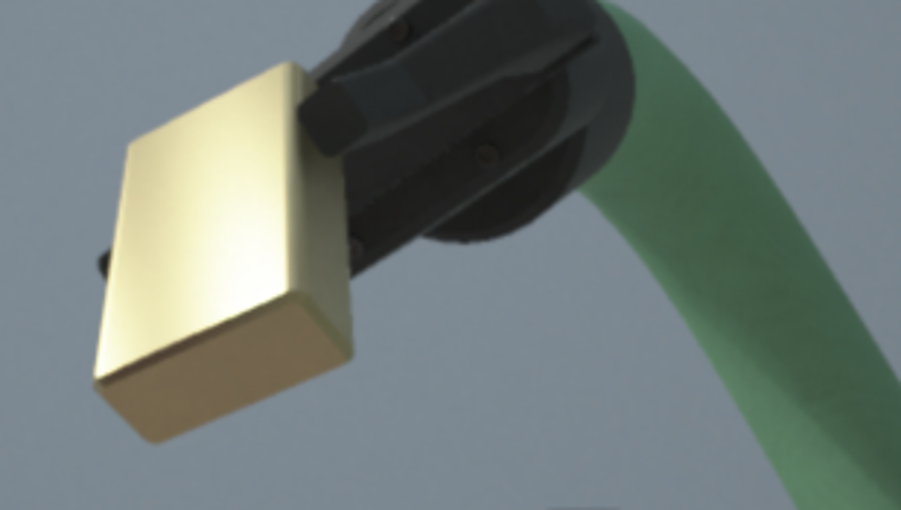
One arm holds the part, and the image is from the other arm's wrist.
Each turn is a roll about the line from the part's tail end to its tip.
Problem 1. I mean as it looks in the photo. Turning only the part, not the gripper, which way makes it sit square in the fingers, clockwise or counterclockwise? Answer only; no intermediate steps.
counterclockwise
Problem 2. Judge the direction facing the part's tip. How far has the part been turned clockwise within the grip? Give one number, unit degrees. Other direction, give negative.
11
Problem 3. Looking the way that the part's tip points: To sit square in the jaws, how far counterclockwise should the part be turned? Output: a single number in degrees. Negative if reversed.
-11
